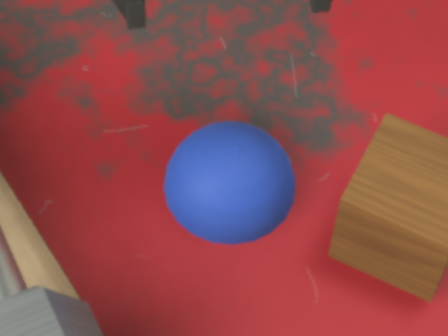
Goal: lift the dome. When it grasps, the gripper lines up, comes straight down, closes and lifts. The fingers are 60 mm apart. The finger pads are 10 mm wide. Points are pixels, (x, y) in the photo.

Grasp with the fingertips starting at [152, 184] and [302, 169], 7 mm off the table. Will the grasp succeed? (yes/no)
yes
